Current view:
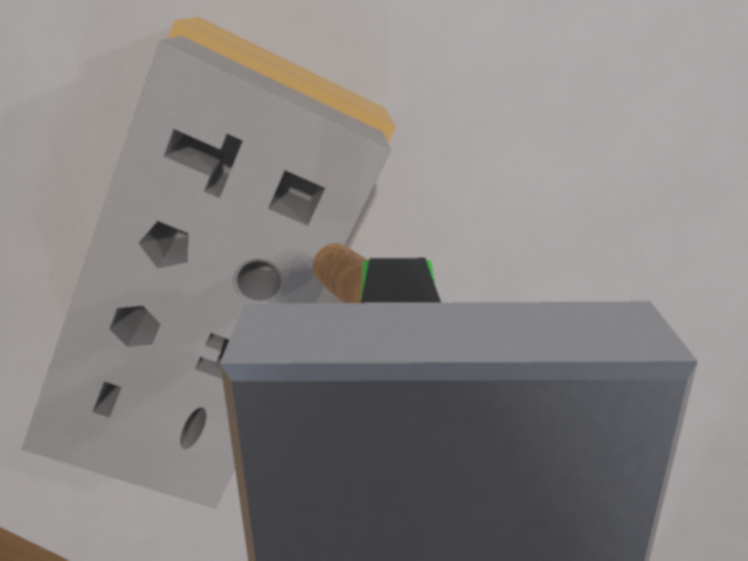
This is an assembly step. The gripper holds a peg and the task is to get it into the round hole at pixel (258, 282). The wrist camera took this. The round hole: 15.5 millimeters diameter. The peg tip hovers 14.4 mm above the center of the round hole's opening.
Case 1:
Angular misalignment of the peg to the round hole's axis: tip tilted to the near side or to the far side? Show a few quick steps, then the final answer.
Tip at (333, 264)
20 mm back along its center line: (352, 278)
If it were straight, that would be at (334, 289)
The difference has a component of 11.2 px to the near side
At about 3.08 px/mm, that's 11.2 / 3.08 = 3.6 mm
Its tail end leans asin(3.6 / 20) = 10° that way, so its tip points to the far side
Answer: Far side
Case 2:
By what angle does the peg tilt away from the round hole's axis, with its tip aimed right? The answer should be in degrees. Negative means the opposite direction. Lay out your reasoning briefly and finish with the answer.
Tip at (333, 264)
20 mm back along its center line: (352, 278)
If it were straight, that would be at (334, 289)
The difference has a component of 16.6 px right
At about 3.34 px/mm, that's 16.6 / 3.34 = 5.0 mm
Its tail end leans asin(5.0 / 20) = 14° that way, so its tip points left
Answer: -14
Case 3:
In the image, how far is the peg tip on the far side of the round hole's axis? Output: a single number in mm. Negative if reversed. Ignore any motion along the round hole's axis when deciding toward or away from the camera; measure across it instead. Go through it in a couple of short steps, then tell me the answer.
Tip at (333, 264), round hole at (258, 282)
Gap along the axis ≈ 14.4 mm
Pushed straight in, it lands at (333, 248)
Its miss has a component of 41.8 px to the near side
Scale that way ≈ 2.65 px/mm
Offset = 41.8 / 2.65 = 15.8 mm
Answer: -15.8
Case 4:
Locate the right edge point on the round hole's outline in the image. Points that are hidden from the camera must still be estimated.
(280, 285)
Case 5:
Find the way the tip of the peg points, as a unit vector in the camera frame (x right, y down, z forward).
[-0.34, -0.24, 0.91]
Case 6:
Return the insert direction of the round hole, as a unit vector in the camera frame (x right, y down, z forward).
[-0.07, -0.40, 0.91]
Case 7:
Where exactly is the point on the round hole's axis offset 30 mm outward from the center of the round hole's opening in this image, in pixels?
(249, 321)
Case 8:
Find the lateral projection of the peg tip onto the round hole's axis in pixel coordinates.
(254, 300)
